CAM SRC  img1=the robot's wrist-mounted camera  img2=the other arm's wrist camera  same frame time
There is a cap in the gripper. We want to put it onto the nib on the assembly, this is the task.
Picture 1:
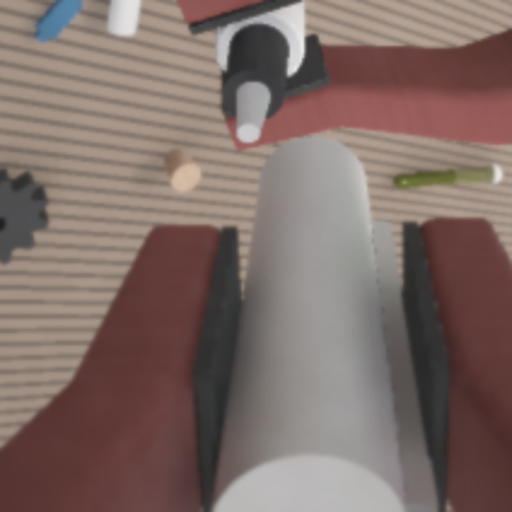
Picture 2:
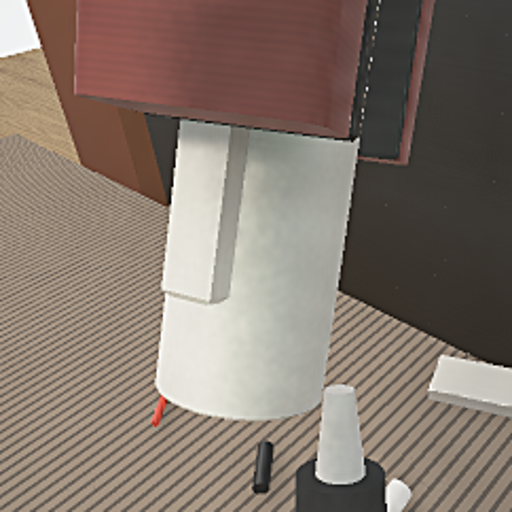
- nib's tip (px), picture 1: (248, 133)
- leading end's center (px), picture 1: (312, 183)
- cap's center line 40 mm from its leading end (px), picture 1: (309, 452)
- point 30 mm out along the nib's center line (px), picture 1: (223, 324)
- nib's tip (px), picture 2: (339, 389)
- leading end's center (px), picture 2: (240, 389)
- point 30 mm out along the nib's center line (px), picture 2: (336, 90)
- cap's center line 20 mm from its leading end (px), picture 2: (268, 169)
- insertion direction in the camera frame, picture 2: [0.01, 1.00, 0.08]
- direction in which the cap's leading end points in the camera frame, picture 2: [-0.14, 0.98, 0.11]
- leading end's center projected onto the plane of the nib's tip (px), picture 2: (240, 413)
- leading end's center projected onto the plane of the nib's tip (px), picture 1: (312, 172)
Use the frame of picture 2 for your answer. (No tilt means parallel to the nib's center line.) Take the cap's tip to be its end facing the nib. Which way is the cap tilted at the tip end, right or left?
Left
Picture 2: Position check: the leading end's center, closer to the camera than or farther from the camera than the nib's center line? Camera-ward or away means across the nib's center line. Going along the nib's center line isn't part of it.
closer
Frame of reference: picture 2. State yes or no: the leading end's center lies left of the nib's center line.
yes
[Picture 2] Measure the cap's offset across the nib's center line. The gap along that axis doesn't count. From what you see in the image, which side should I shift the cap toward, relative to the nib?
The right
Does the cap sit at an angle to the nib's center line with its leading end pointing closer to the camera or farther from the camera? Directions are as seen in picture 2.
farther
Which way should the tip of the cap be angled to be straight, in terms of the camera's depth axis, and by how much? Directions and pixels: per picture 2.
Toward the camera, 3°
